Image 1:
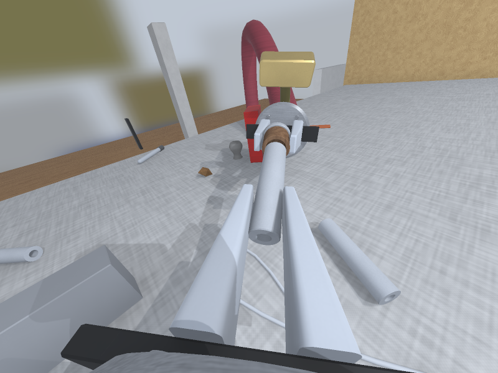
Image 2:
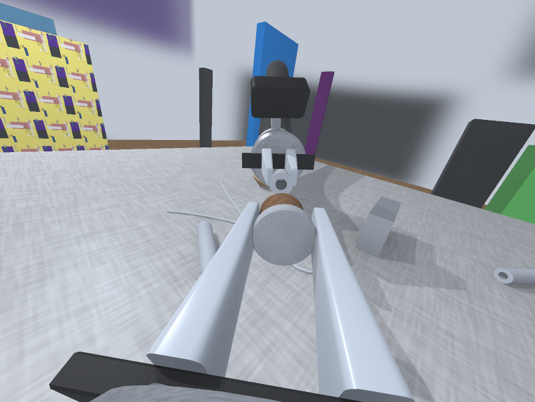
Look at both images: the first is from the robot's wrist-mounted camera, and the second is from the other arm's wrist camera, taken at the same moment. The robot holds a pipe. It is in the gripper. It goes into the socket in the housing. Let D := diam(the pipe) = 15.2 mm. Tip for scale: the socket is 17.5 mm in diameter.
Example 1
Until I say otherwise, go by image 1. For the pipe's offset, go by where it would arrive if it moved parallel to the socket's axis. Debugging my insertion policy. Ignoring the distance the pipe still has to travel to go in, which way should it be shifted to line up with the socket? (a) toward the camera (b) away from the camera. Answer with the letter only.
b
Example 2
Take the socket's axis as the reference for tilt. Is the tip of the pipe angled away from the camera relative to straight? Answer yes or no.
no
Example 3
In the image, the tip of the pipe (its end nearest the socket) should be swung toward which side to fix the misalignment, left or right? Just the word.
left
